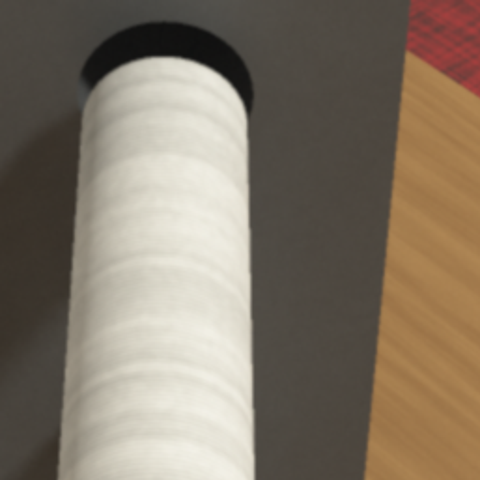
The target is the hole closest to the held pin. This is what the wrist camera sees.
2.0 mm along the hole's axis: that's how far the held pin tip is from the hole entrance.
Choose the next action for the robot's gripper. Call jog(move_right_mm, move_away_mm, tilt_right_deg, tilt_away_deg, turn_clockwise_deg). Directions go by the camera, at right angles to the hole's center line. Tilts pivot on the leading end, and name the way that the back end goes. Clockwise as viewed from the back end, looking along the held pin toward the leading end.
jog(0.0, 0.0, 0, 0, 0)
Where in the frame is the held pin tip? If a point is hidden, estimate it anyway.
(164, 112)
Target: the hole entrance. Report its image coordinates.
(165, 96)
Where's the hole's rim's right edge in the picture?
(253, 98)
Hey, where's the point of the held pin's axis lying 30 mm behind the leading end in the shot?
(157, 416)
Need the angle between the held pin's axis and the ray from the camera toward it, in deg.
37 degrees
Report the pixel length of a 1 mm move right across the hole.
13.8
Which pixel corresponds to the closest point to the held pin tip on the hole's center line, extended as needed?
(165, 113)
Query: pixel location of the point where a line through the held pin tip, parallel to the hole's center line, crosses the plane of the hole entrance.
(165, 95)
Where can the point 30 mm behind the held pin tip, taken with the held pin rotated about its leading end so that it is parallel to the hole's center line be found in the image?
(157, 416)
